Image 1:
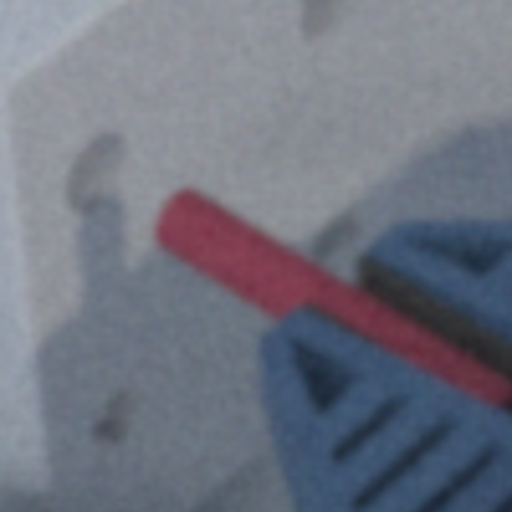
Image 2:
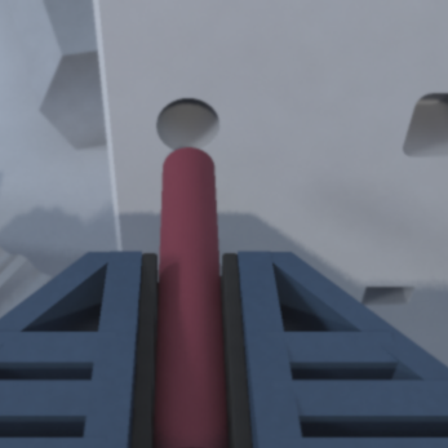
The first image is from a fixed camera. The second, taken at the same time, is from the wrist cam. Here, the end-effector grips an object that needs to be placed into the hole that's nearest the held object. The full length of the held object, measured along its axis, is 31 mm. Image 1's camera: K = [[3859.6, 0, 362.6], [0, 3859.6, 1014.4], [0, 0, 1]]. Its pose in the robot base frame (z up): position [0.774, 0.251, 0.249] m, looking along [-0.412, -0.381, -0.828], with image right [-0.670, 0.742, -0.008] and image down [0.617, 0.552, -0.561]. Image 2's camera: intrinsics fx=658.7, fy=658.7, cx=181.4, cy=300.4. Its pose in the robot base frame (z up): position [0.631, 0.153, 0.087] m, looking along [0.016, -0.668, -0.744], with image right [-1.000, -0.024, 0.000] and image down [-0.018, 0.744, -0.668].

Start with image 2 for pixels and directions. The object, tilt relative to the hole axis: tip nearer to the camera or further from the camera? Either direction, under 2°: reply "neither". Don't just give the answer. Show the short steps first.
If it were straight, the object would be seen about 37° from end-on
It's seen about 37° from end-on
Its back end leans 37 - 37 = 0°
Answer: neither

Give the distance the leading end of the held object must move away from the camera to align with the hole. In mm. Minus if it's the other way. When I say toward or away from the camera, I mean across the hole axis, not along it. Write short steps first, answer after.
Image 2: tip at [188, 169], hole at [188, 126]
Image 1: tip at [177, 217], hole at [96, 173]
Let g be the gap along the axis, d the offset away from image 2's camera, and s the offset to the right in image 2
s ≈ 0.0 mm
In image 2 it looks 3.9 mm out along the axis: 0.55 g + 0.84 d = 3.9
In image 1 it looks 6.6 mm out along the axis: 0.85 g + 0.43 d + 0.3 s = 6.6
Solving: g = 8.1 mm, d = -0.7 mm
Answer: 0.7

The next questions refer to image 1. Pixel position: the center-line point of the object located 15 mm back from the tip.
[332, 314]

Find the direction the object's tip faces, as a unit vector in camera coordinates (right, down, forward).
[-0.76, -0.54, 0.37]

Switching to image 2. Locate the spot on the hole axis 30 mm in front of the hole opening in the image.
[190, 358]

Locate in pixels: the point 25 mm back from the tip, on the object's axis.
[190, 389]

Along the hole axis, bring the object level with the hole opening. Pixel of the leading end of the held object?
[188, 121]

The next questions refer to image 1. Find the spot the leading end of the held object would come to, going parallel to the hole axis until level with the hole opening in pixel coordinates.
[96, 167]

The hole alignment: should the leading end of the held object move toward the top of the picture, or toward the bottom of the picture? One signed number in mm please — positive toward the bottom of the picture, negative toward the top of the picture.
0.3

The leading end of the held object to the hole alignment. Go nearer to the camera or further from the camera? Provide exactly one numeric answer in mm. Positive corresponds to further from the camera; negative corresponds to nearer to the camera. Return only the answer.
0.5

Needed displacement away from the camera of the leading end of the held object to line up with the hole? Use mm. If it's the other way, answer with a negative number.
0.5
